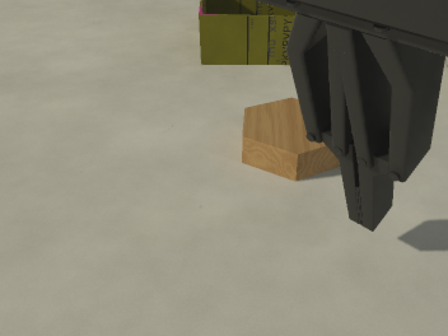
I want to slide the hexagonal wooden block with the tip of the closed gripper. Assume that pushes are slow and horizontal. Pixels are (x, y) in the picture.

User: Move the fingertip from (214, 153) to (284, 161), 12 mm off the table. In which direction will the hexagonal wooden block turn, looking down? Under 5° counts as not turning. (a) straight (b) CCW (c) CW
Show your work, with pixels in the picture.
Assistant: In the picture, it goes mostly right.
The center of mass is at (293, 135).
The push's line passes below the center of mass.
Pushing right, below the center of mass, turns it counterclockwise.
Answer: b
